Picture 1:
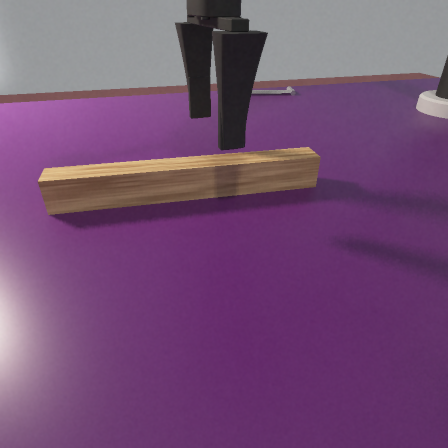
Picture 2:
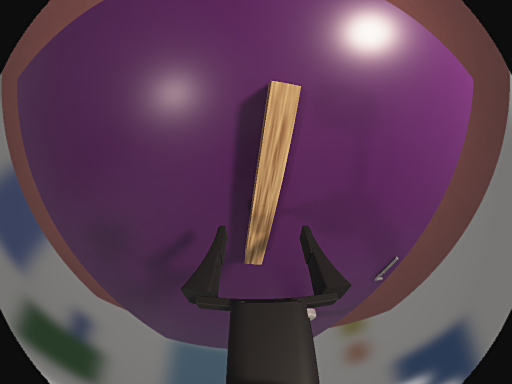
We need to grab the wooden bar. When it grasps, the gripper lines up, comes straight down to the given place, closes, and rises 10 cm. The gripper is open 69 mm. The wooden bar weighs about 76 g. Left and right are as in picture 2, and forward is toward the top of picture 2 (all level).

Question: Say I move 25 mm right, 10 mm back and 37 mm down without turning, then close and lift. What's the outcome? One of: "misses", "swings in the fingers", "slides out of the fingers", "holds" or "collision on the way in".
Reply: collision on the way in
